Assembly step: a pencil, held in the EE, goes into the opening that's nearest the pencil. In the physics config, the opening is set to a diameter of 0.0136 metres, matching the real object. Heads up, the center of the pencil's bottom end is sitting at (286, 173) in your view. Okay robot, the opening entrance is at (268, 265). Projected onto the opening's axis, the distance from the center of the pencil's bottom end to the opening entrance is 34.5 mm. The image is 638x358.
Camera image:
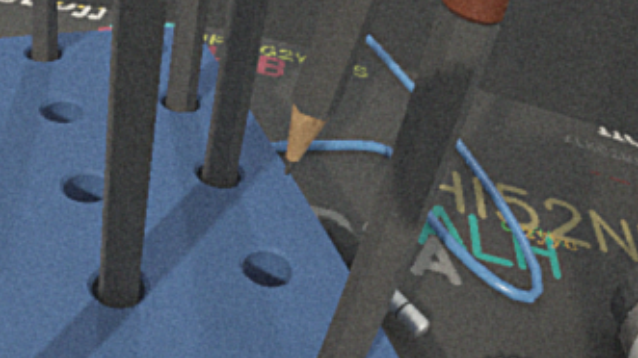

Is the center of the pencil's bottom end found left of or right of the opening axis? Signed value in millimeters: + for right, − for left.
-1.3
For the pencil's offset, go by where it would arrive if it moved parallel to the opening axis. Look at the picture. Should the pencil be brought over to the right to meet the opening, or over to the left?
right
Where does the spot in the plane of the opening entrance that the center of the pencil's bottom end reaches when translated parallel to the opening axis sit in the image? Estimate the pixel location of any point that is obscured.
(259, 278)
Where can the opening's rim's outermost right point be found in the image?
(292, 272)
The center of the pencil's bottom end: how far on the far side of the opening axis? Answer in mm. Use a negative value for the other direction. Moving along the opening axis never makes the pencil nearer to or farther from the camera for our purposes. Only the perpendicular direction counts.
-5.6
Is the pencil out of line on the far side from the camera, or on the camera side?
On the camera side, 5.6 mm.
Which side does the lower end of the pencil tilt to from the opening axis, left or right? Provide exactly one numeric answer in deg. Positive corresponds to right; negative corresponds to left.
-6.5
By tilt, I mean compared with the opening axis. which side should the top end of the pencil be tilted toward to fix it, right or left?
left
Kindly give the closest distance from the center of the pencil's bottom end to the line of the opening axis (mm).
5.7
